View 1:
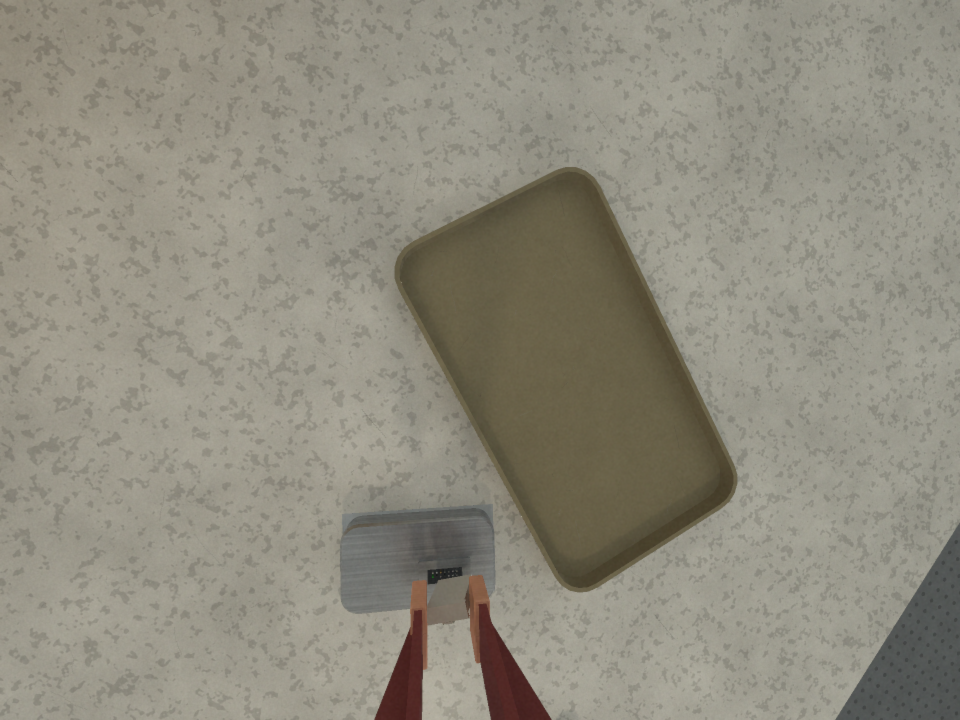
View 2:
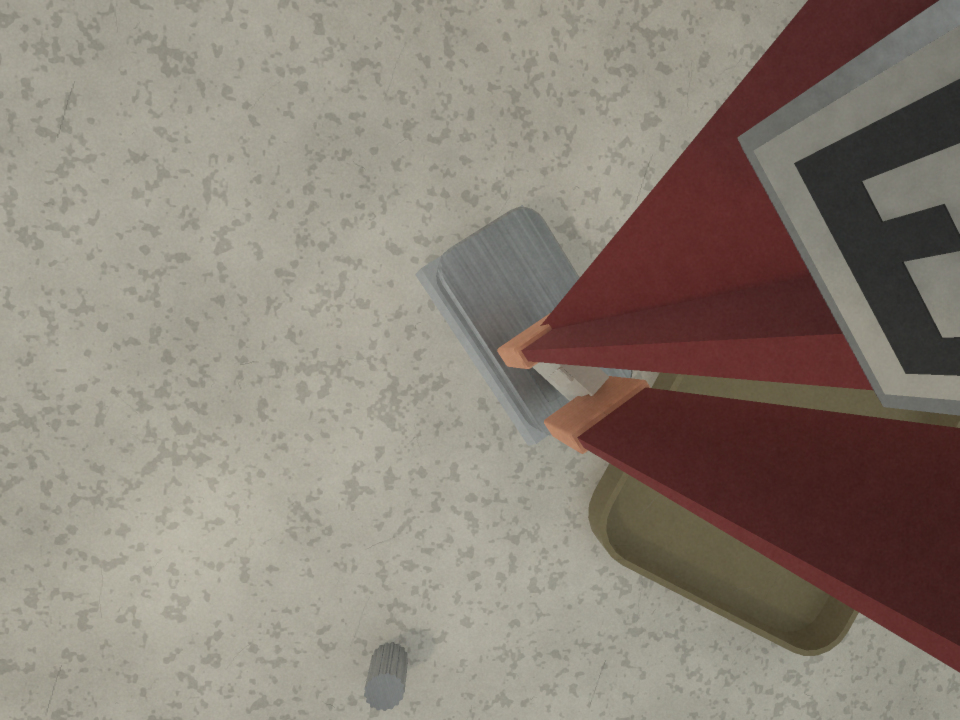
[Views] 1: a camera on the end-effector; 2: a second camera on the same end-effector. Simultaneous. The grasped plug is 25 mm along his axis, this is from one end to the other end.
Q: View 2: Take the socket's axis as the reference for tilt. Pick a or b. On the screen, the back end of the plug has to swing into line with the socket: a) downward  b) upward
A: a

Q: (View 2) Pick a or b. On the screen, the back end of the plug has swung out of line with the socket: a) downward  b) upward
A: b

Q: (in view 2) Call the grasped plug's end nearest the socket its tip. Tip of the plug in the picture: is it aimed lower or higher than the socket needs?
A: lower

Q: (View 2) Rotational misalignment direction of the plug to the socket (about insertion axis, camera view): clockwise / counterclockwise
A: counterclockwise

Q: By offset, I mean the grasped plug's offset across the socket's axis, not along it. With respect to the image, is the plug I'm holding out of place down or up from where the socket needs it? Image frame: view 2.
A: down

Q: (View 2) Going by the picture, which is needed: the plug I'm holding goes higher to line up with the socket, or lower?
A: higher

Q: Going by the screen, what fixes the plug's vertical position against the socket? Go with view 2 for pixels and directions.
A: Bring it higher

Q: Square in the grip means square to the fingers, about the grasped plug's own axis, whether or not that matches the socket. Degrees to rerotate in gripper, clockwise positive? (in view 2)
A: +12°

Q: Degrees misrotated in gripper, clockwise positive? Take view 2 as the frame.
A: -12°

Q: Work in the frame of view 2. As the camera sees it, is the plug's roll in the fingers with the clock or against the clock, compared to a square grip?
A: against the clock

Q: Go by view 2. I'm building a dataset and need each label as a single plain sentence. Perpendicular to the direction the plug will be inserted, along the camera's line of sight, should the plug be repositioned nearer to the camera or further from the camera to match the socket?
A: It should be repositioned nearer to the camera.

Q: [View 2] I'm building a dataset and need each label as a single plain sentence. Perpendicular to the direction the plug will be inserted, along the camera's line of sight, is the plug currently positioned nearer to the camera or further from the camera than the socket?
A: It is positioned further from the camera.

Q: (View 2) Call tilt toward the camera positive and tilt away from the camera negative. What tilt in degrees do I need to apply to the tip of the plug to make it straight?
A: +9°

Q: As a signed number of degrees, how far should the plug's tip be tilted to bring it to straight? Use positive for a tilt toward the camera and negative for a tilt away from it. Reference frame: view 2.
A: +9°
